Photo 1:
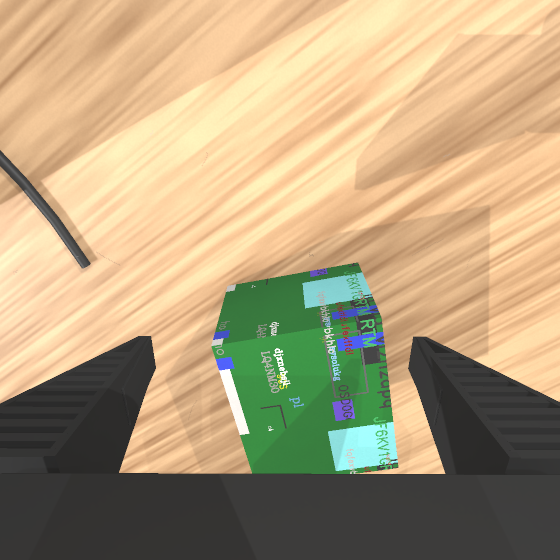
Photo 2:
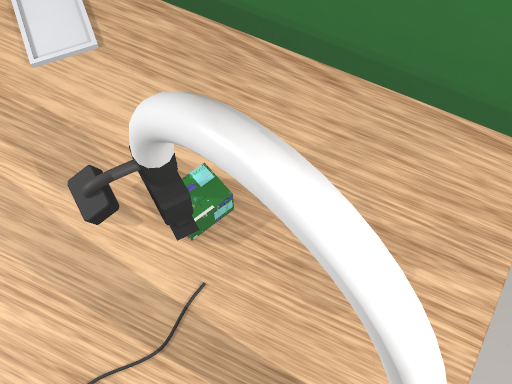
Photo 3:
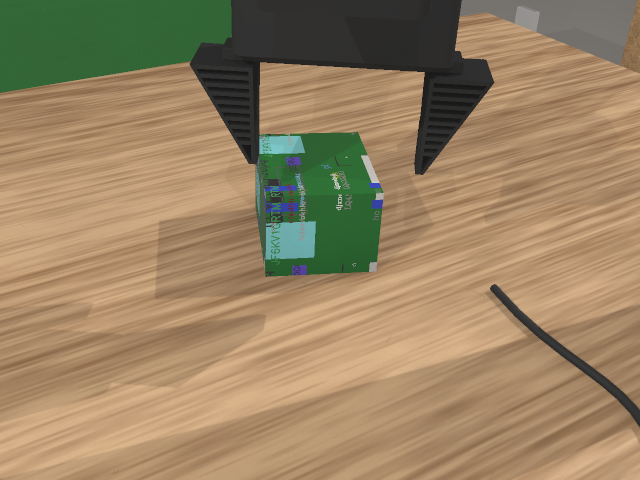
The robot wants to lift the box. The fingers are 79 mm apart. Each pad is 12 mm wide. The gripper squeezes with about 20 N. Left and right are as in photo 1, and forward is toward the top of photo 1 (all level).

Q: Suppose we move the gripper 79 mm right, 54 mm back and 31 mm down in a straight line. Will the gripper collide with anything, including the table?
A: Yes.
